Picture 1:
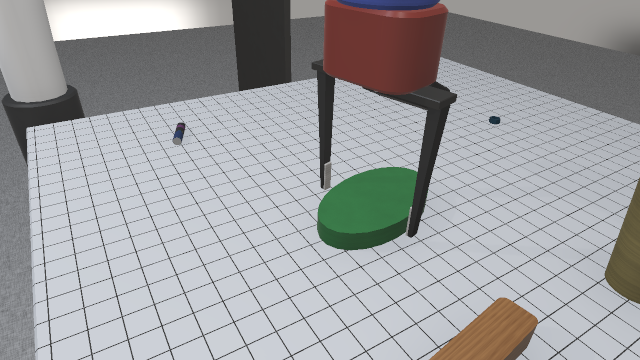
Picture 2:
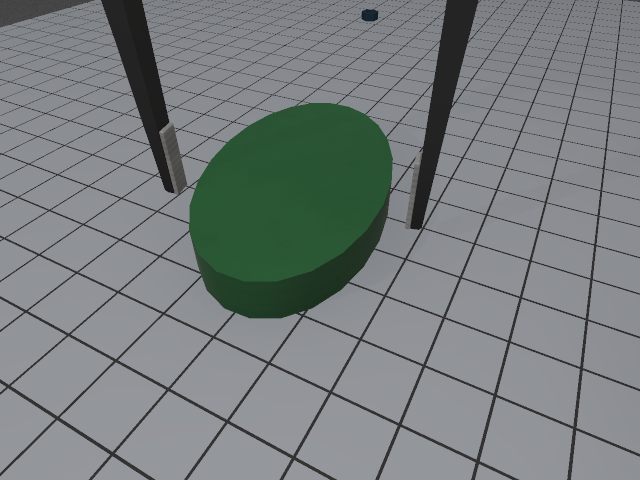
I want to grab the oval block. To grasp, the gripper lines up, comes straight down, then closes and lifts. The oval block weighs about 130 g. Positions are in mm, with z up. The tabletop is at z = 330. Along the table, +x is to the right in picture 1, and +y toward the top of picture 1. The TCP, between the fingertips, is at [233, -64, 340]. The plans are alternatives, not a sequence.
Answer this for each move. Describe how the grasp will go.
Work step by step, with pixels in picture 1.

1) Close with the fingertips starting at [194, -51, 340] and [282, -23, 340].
Open fingertips: [321, 200] and [410, 186]
Their height above the table: 10 mm
Way in: a finger hits the oval block at [413, 181].
Answer: A finger hits the oval block on the way in.

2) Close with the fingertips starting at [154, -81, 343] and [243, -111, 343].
Open fingertips: [275, 217] and [382, 241]
Their height above the table: 13 mm
Way in: clear.
The fingers overlap it by 5 mm from their tips.
They only catch its edge, so the first finger pushes it aside.
Answer: A finger catches its edge, and pushes it aside.

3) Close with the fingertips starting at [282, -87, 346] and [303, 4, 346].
Open fingertips: [425, 220] and [426, 167]
Their height above the table: 16 mm
Way in: clear.
The fingers overlap it by 2 mm from their tips.
They meet a corner or a slope.
That's too steep for friction to hold.
Answer: It slips out as the fingers close.

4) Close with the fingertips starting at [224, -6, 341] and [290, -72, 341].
Open fingertips: [350, 175] and [429, 215]
Their height above the table: 11 mm
Way in: clear.
The fingers overlap it by 7 mm from their tips.
Width at the pads: 73 mm
Once gripped, the pads press on it about 5° from head-on.
Weight: about 130 g
Center of mass: [374, 204], 20 mm horizontally from the middle of where it's gripped
The pads can hold that.
Answer: It's held firmly, and lifts cleanly.

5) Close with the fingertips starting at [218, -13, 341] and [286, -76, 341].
Open fingertips: [344, 178] and [426, 217]
Their height above the table: 11 mm
Way in: clear.
The fingers overlap it by 7 mm from their tips.
Width at the pads: 75 mm
Once gripped, the pads press on it about 5° from head-on.
Weight: about 130 g
Center of mass: [374, 204], 13 mm horizontally from the middle of where it's gripped
The pads can hold that.
Answer: It's held firmly, and lifts cleanly.

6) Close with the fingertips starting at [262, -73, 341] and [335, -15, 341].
Open fingertips: [398, 214] and [461, 181]
Their height above the table: 11 mm
Way in: a finger hits the oval block at [395, 207].
Answer: A finger hits the oval block on the way in.

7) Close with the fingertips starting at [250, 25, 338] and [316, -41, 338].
Open fingertips: [373, 163] and [449, 198]
Their height above the table: 8 mm
Way in: clear.
The fingers overlap it by 10 mm from their tips.
They meet a corner or a slope.
That's too steep for friction to hold.
Answer: It slips out as the fingers close.

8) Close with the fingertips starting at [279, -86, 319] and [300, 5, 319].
Open fingertips: [416, 244] and [419, 189]
Their height above the table: -11 mm
Way in: a finger hits the table at [422, 236].
Answer: A finger hits the table on the way in.
